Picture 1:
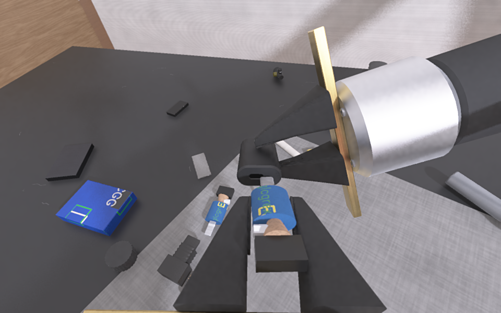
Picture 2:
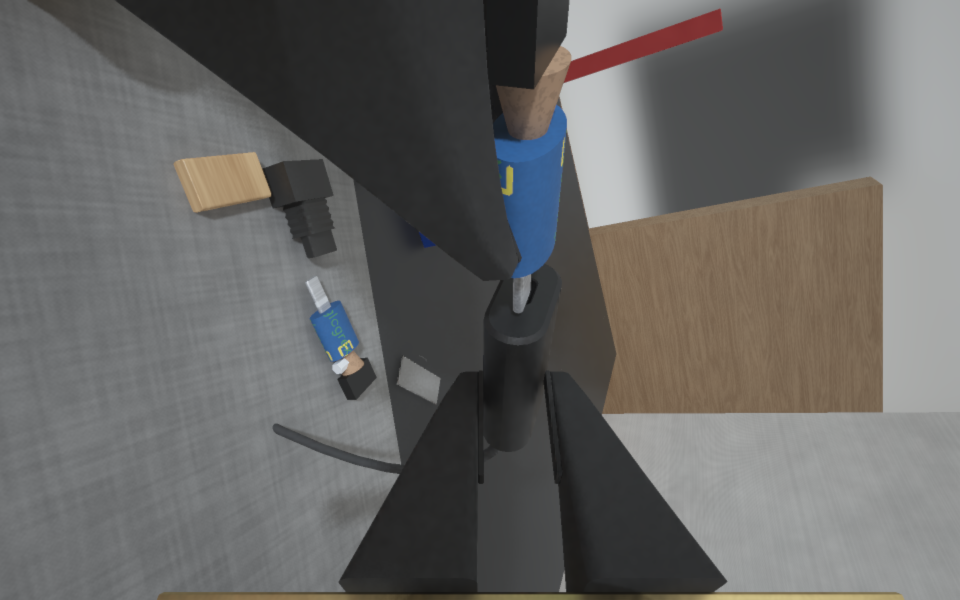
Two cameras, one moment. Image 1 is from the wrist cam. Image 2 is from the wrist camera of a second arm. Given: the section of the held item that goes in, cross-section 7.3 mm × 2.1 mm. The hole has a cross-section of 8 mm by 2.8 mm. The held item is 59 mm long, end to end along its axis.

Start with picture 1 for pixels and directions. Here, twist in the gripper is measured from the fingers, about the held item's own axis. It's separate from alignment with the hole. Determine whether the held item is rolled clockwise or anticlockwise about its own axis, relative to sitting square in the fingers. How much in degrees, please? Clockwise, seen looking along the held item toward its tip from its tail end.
0 degrees

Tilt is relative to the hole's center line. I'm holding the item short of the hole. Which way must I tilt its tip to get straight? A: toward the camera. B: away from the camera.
B

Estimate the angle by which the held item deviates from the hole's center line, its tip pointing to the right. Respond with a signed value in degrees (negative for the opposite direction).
-2

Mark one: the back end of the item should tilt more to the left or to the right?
left
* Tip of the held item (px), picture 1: (266, 178)
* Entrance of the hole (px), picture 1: (256, 176)
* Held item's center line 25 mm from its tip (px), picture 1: (271, 205)
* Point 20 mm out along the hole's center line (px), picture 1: (256, 195)
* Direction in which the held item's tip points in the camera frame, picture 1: [-0.03, -0.43, 0.90]
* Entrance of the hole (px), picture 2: (527, 291)
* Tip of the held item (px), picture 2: (521, 300)
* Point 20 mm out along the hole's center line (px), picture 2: (535, 214)
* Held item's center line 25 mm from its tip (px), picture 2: (525, 199)
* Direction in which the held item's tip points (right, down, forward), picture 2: [0.04, 0.67, 0.74]
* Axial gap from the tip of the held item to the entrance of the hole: 3 mm
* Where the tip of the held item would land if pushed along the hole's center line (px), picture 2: (520, 309)
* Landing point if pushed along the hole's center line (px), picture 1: (266, 176)

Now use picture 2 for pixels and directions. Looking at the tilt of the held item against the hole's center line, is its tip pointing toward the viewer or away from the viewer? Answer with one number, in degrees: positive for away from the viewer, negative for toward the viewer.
2

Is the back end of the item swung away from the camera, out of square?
No

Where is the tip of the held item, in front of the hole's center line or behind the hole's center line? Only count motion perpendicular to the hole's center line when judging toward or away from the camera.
In front
